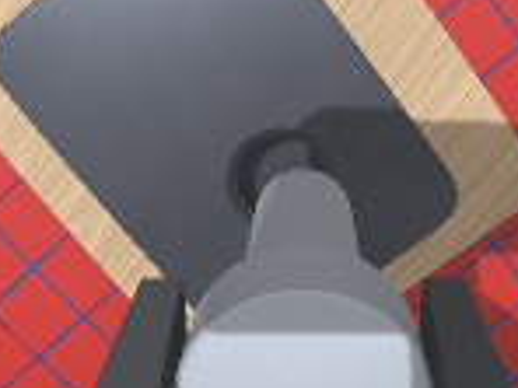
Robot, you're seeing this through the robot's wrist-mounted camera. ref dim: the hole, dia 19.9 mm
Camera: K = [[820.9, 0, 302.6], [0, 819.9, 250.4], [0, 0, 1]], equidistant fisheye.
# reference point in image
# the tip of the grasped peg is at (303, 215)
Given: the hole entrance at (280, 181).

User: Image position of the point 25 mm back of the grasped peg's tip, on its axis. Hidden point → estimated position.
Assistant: (303, 259)

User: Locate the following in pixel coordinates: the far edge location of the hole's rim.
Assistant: (288, 224)

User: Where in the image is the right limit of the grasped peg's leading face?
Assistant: (350, 208)

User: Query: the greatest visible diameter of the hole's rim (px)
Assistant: 91

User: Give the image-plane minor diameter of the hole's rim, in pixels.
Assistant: 87

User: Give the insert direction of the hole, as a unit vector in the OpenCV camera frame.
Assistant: [-0.06, -0.34, 0.94]

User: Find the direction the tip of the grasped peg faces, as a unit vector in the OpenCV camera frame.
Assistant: [0.00, -0.33, 0.94]

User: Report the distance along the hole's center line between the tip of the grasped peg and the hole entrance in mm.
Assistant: Can't tell exactly from this far: probably 17 to 36 mm. A closer look would help.

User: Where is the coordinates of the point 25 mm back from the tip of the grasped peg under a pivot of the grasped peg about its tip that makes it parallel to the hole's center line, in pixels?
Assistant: (312, 260)

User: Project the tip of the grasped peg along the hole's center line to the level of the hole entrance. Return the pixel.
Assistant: (297, 188)

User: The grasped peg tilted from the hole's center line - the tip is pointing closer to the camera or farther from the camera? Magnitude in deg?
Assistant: 1° farther

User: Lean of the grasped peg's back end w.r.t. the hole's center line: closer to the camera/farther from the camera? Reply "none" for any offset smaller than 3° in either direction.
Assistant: none

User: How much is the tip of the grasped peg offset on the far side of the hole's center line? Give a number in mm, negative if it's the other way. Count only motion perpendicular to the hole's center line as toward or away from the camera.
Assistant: 2.2

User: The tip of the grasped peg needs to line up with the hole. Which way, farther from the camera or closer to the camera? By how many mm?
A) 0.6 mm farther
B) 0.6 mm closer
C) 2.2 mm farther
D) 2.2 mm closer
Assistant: D

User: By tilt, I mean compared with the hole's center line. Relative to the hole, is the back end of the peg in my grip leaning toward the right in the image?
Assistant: No

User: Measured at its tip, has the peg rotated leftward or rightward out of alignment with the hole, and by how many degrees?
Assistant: Rightward, 3°

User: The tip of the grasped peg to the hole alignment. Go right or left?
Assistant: left

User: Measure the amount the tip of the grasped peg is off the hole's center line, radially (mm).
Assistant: 4.0
